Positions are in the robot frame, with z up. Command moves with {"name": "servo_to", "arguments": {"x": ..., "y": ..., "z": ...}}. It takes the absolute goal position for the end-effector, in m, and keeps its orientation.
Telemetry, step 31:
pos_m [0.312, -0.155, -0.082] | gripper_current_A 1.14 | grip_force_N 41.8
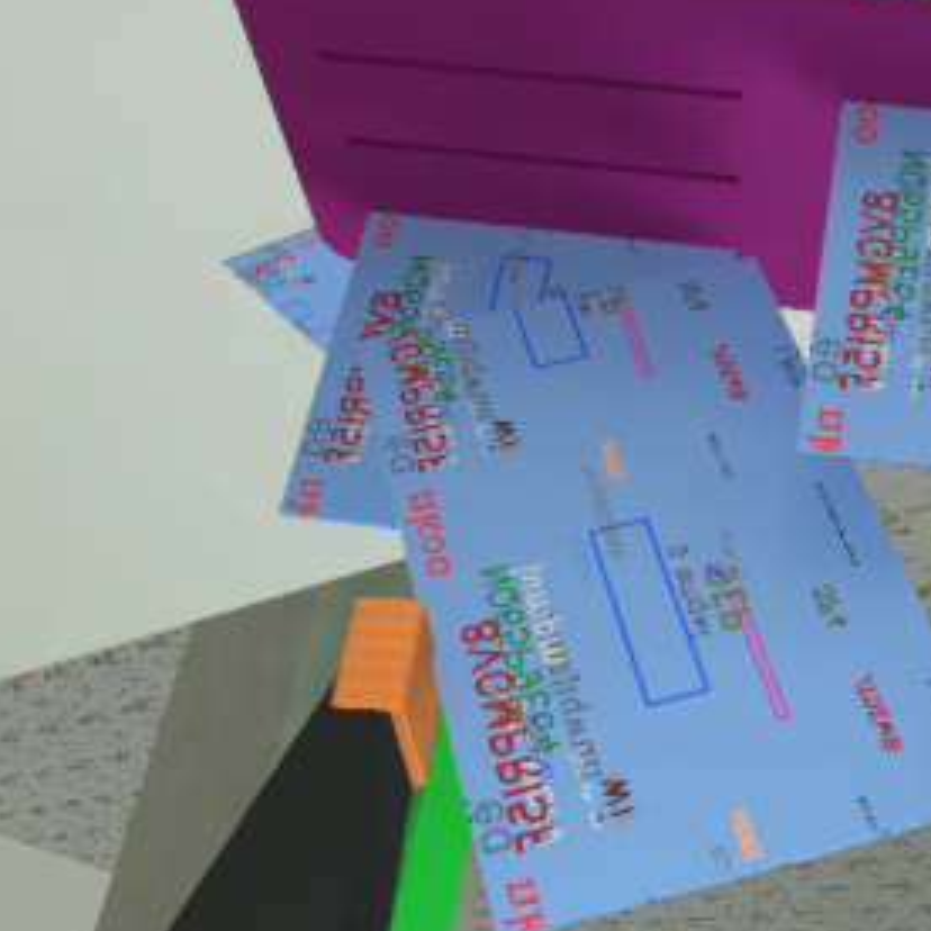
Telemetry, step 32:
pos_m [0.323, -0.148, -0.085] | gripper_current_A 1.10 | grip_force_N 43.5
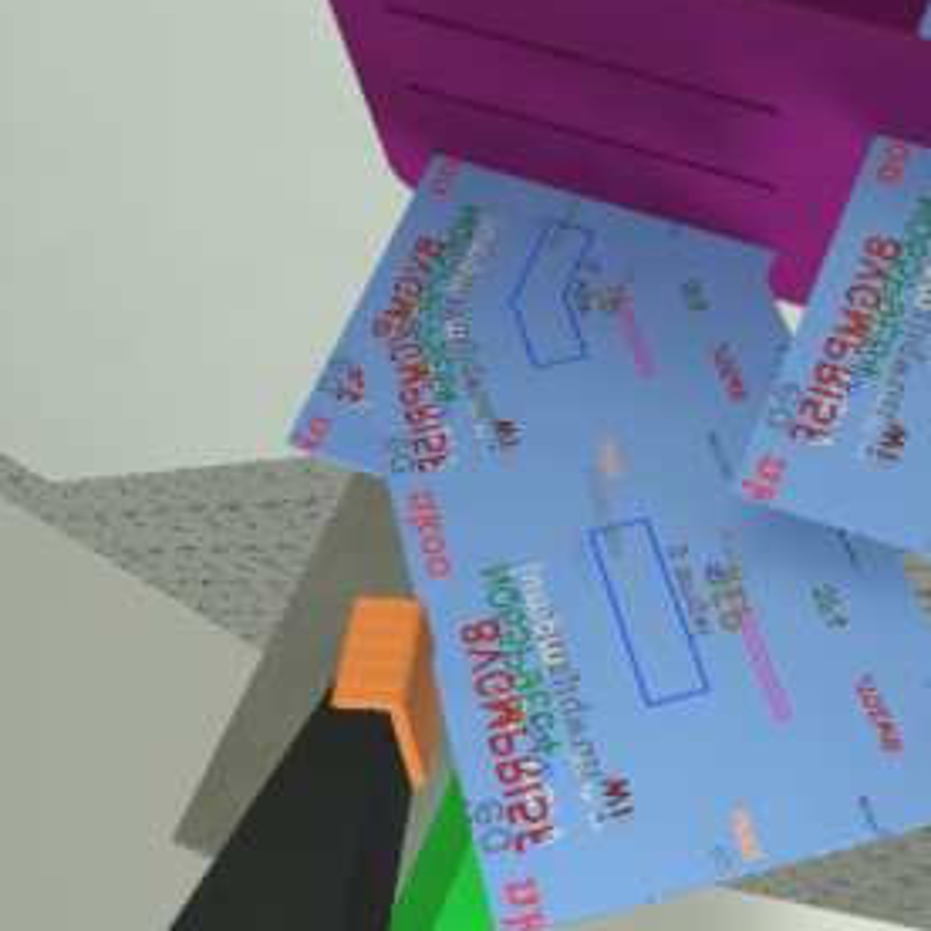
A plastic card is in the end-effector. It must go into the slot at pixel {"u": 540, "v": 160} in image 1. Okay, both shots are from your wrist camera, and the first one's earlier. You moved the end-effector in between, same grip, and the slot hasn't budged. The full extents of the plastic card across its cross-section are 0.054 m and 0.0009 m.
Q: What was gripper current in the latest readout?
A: 1.10 A

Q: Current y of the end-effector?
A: -0.148

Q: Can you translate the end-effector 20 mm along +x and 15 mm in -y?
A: {"name": "servo_to", "arguments": {"x": 0.343, "y": -0.163, "z": -0.085}}
